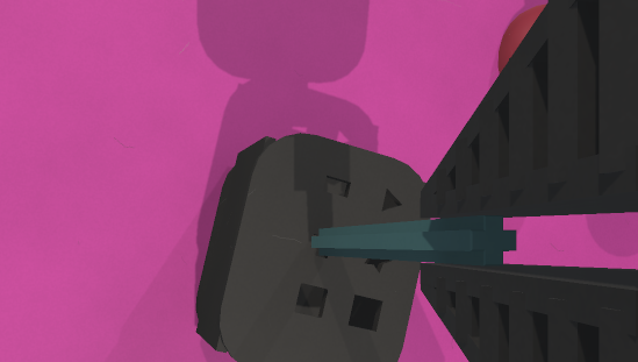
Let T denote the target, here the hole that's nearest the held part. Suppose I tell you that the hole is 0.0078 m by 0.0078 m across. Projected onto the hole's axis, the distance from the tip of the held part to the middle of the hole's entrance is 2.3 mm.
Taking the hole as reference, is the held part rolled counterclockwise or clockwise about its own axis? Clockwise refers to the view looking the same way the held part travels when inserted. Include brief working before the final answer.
Across its tip, its midline runs from (323, 228) to (323, 255)
Matched to the hole, that would run from (326, 229) to (321, 254)
So it's rolled about 14° counterclockwise
Answer: counterclockwise
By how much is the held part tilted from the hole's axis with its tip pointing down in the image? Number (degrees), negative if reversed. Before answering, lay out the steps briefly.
Tip at (323, 242)
50 mm back along its center line: (411, 241)
If it were straight, that would be at (429, 243)
The difference has a component of 1.9 px up in the image
At about 5.41 px/mm, that's 1.9 / 5.41 = 0.4 mm
Its rear end leans asin(0.4 / 50) = 0° that way
Answer: 0
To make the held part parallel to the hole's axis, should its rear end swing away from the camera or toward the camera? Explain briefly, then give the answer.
Tip at (323, 242)
50 mm back along its center line: (411, 241)
If it were straight, that would be at (429, 243)
The difference has a component of 17.5 px toward the camera
At about 4.88 px/mm, that's 17.5 / 4.88 = 3.6 mm
Its rear end leans asin(3.6 / 50) = 4° that way, so its tip points away from the camera
Answer: away
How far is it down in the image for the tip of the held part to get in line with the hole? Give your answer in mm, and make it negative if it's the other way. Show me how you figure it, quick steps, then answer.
Tip at (323, 242), hole at (324, 243)
Gap along the axis ≈ 2.3 mm
Pushed straight in, it lands at (320, 242)
Its miss has a component of 1.2 px up in the image
Scale that way ≈ 3.62 px/mm
Offset = 1.2 / 3.62 = 0.3 mm
Answer: +0.3
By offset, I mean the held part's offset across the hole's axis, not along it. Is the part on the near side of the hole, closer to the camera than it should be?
Yes
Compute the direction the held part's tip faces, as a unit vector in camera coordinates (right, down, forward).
[-0.14, 0.01, 0.99]
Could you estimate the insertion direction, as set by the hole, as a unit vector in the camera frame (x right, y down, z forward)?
[-0.21, 0.00, 0.98]
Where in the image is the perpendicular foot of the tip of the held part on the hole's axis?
(327, 243)
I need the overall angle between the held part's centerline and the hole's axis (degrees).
4
